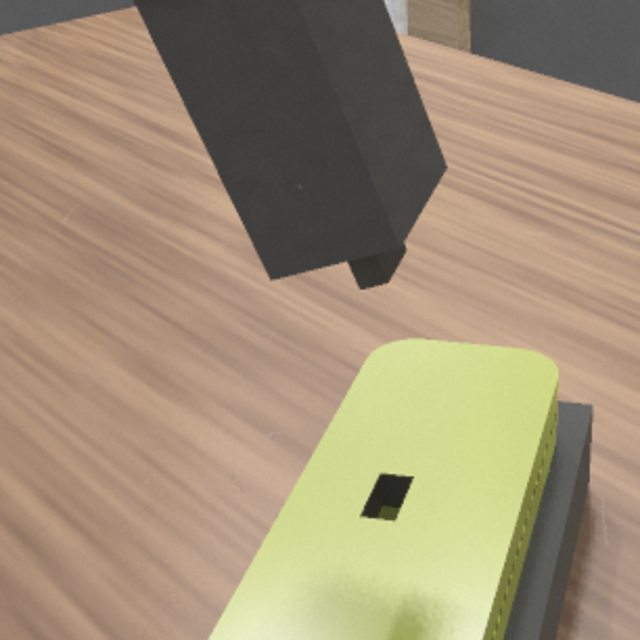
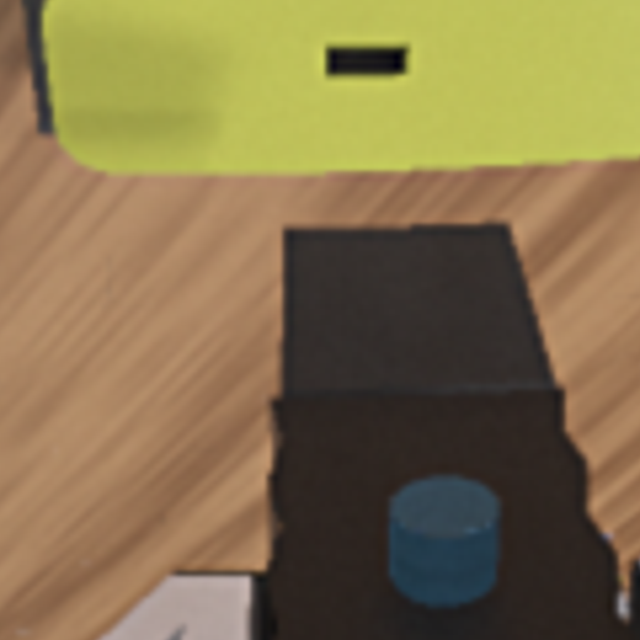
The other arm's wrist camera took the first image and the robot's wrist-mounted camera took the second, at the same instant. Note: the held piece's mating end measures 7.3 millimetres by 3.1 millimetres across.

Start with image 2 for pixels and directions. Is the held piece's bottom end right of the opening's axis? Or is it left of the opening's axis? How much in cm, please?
Right, 0.05 cm
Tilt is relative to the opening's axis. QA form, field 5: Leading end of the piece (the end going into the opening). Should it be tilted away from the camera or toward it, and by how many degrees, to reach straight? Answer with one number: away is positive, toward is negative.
-19.3°
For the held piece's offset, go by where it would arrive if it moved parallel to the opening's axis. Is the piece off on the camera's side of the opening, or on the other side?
the other side
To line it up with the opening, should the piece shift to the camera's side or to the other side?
the camera's side
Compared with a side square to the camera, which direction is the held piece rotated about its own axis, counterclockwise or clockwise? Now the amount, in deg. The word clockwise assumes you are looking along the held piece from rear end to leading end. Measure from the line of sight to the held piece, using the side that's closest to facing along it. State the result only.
Clockwise, 6.4°
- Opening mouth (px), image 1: x=387, y=496
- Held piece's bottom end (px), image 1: x=384, y=270
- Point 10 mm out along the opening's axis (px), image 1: x=382, y=422
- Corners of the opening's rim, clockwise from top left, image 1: x=380, y=472, x=414, y=476, x=395, y=521, x=359, y=516
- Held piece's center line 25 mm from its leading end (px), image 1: x=277, y=24
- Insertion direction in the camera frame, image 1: [0.00, 0.82, 0.57]
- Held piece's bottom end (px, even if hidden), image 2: x=392, y=268
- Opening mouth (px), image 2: x=367, y=61
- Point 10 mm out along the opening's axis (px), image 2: x=373, y=125
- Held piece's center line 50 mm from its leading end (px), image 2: x=438, y=627
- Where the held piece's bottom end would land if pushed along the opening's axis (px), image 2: x=373, y=69
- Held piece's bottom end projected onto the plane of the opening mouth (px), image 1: x=398, y=494
